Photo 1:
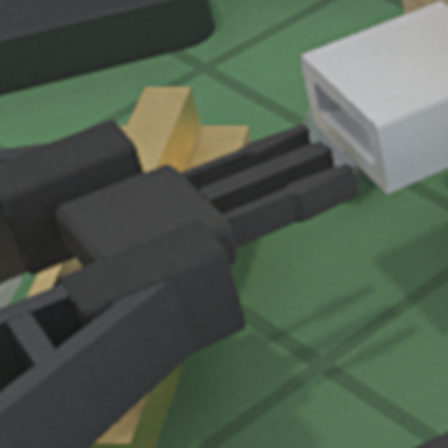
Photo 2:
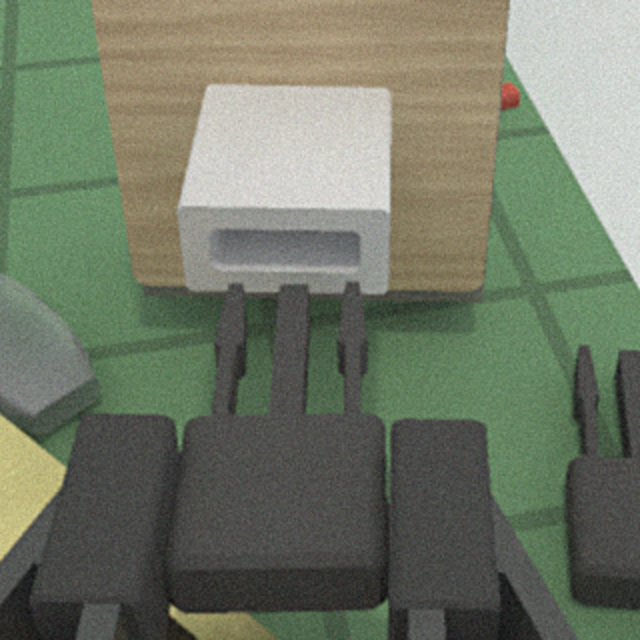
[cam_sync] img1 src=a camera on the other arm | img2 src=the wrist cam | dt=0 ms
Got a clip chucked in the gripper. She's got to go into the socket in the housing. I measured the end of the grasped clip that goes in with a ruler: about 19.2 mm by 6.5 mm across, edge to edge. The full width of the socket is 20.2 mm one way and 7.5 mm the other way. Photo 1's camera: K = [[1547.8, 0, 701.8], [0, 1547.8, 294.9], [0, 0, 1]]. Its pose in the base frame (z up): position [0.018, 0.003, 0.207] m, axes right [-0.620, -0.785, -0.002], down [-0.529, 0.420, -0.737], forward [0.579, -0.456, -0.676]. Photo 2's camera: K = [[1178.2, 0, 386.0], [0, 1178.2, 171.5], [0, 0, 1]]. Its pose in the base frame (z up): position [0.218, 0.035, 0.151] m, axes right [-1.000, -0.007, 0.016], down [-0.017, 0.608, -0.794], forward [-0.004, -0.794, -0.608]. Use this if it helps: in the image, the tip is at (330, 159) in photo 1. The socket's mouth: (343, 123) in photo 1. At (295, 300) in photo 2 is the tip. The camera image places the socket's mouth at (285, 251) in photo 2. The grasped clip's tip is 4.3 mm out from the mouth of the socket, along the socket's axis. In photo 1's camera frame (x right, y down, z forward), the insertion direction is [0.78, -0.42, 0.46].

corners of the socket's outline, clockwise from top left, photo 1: (313, 80), (369, 133), (375, 168), (320, 114)
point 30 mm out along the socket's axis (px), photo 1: (183, 190)
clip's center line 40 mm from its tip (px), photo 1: (113, 249)
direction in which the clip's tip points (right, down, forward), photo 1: [0.77, -0.41, 0.49]
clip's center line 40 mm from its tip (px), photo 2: (278, 553)
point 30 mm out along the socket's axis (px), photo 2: (265, 425)
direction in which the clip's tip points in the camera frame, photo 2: [-0.02, -0.58, 0.81]
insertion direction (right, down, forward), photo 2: [0.01, -0.61, 0.79]
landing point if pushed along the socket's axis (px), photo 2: (297, 278)
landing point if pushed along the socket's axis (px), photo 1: (352, 150)
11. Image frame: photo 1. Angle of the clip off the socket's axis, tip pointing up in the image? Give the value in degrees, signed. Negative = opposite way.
-1
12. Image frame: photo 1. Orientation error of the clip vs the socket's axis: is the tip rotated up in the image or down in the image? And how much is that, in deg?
down, 1°
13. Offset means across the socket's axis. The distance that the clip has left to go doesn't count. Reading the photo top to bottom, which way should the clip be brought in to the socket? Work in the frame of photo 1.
Toward the top
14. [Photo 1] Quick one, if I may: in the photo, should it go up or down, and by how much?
Up, 4.8 mm
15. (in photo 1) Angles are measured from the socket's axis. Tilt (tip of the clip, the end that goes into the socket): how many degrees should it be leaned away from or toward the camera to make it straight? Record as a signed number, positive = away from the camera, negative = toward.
-2°
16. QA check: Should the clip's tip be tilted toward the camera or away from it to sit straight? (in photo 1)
The tip should be tilted 2° toward the camera.
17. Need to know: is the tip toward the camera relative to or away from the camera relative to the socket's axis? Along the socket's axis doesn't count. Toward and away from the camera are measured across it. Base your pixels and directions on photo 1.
away
